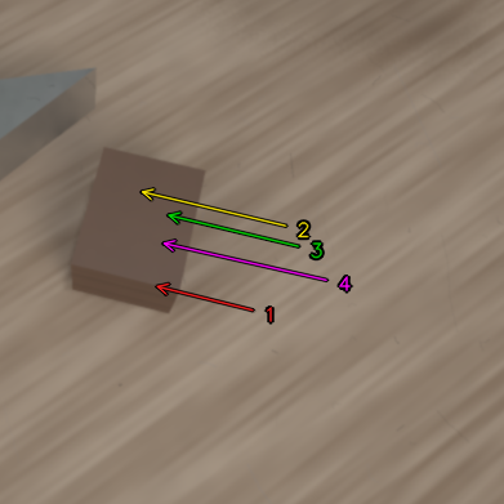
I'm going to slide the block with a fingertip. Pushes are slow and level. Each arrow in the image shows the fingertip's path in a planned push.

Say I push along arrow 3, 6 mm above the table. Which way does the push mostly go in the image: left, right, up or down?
left

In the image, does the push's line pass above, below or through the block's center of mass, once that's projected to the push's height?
Above it

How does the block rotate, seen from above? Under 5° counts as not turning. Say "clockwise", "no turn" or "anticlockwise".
anticlockwise
